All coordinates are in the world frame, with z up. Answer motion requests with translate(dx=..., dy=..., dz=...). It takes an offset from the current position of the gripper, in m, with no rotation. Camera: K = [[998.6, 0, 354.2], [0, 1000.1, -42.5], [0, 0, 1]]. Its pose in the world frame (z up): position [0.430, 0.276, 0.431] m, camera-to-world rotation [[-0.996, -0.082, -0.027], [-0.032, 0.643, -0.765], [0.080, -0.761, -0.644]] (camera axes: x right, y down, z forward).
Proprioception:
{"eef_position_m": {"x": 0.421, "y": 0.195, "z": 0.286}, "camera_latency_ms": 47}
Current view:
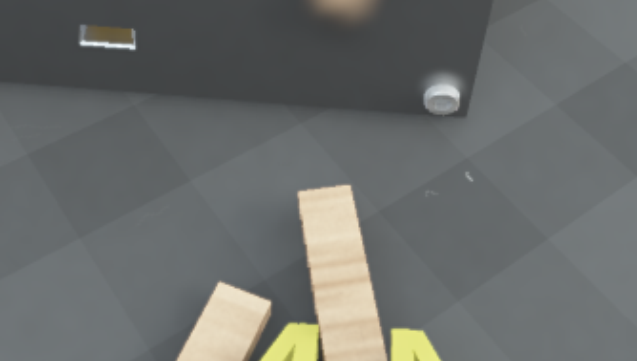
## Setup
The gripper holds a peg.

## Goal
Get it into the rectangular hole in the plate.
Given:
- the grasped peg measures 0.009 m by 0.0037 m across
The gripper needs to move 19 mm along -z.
translate(dx=0.000, dy=0.000, dz=-0.019)

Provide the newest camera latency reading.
47 ms
